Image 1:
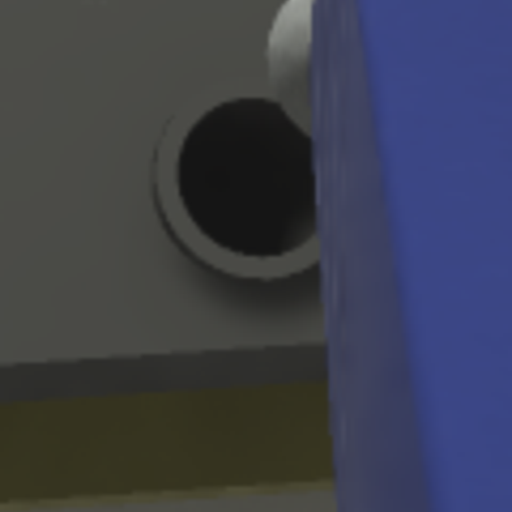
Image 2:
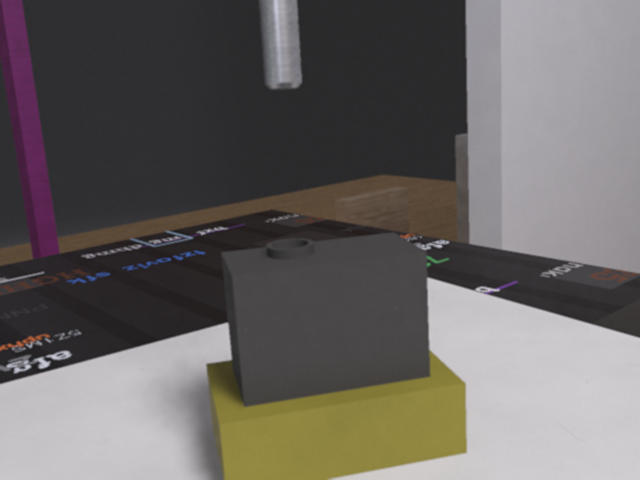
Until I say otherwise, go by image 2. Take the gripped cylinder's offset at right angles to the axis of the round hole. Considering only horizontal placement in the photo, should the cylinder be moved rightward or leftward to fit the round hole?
It should be moved leftward.

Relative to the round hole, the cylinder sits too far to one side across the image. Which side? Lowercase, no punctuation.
right

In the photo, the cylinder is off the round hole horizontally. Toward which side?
The right side

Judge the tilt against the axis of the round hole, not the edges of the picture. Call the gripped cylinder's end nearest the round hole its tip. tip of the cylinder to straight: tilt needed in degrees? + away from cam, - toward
+4°
